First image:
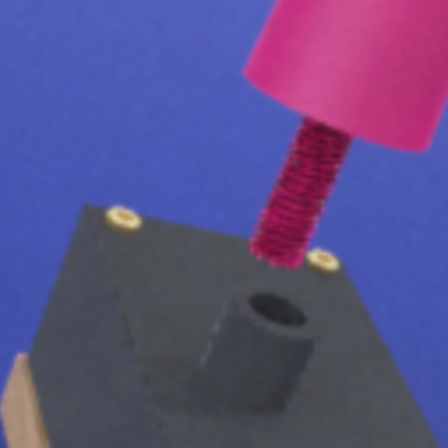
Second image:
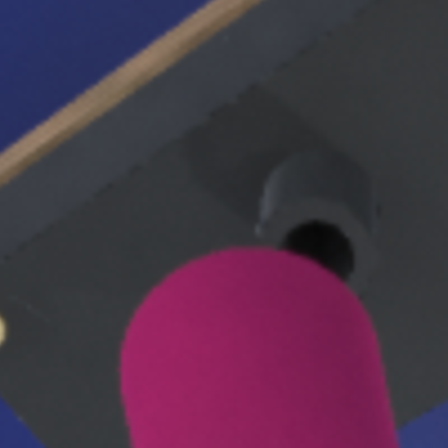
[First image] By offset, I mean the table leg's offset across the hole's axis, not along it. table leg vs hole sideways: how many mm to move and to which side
4 mm, right
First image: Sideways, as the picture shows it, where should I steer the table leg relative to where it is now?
Further right
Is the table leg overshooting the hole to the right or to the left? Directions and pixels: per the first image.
left
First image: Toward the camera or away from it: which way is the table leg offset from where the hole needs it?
Toward
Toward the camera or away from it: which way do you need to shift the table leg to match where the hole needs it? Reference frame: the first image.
Away
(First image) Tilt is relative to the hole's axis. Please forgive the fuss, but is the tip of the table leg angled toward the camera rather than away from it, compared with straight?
Yes
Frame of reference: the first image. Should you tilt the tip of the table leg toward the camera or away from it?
away
